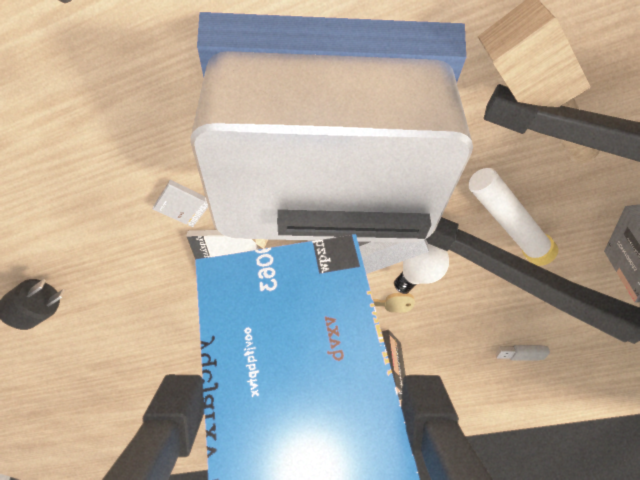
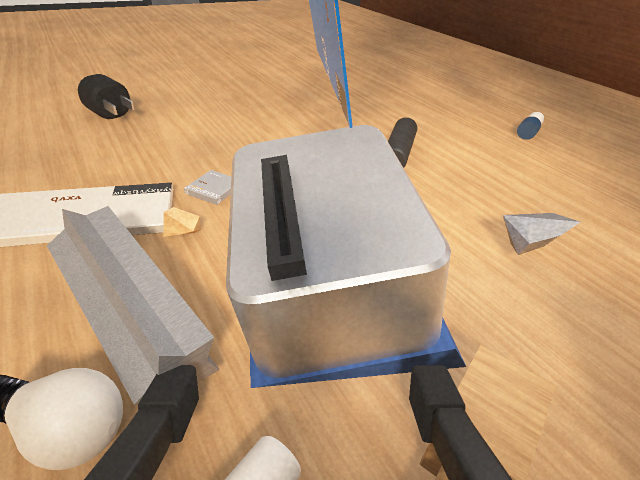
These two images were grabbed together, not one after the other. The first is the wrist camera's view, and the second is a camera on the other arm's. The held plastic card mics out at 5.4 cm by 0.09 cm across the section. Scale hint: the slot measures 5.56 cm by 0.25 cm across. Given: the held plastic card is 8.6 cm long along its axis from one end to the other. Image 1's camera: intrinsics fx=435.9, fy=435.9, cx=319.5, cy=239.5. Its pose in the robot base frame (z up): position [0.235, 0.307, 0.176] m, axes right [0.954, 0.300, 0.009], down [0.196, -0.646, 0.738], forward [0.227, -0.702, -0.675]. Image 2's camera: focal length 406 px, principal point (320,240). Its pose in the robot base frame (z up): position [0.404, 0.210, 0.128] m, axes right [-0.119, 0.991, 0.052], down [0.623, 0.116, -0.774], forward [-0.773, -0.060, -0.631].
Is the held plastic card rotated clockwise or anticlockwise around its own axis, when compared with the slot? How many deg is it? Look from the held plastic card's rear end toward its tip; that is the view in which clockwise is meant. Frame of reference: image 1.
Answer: 2° anticlockwise
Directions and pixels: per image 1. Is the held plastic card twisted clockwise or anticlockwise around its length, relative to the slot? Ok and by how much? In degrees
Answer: 2° anticlockwise
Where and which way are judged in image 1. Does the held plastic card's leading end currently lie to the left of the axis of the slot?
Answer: Yes
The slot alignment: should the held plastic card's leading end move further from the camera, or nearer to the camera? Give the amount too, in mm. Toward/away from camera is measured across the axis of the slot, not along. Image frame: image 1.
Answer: 27.7 mm further
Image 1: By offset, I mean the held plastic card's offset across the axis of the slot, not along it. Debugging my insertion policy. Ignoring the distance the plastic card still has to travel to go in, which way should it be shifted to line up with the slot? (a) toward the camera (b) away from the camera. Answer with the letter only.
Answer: b
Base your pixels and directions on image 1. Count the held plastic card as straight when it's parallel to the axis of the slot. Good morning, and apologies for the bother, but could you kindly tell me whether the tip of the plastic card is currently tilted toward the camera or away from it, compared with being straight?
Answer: Toward
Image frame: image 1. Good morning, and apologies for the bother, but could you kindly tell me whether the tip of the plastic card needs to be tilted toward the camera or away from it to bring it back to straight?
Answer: Away
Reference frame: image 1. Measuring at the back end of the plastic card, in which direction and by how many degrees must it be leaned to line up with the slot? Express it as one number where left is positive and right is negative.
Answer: +11°
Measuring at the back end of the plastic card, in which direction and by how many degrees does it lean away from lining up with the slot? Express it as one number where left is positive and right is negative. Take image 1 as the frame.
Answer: -11°
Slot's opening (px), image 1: (353,230)
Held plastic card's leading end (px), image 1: (277,246)
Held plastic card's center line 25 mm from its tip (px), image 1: (288,317)
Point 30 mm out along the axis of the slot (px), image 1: (356,295)
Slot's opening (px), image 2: (278,200)
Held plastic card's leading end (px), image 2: (333,84)
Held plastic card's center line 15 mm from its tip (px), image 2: (327,44)
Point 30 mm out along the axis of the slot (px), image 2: (260,118)
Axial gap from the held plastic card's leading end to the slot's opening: 25.3 mm
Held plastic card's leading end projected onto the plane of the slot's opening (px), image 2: (339,148)
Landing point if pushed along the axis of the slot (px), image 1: (280,188)
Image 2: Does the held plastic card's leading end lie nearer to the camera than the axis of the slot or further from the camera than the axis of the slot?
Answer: Further
